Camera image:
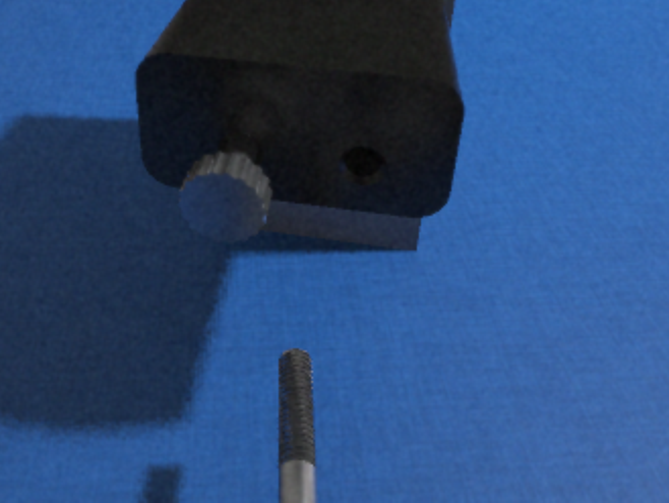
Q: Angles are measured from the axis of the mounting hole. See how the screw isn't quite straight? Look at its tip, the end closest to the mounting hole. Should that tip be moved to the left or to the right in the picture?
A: Right
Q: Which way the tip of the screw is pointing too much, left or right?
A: It points too much to the left.
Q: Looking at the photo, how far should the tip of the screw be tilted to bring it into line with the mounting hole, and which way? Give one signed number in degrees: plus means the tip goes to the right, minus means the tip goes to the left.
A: 8.6°
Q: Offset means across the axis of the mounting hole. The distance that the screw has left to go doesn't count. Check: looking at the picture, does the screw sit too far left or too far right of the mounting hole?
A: Too far left
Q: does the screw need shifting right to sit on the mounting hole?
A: yes
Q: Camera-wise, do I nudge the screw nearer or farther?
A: nearer
